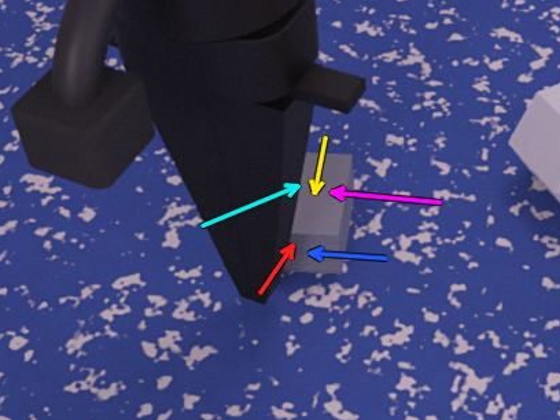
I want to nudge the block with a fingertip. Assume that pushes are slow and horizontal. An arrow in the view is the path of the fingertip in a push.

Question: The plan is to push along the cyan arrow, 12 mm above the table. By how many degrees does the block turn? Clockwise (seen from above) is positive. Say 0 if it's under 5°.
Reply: 32
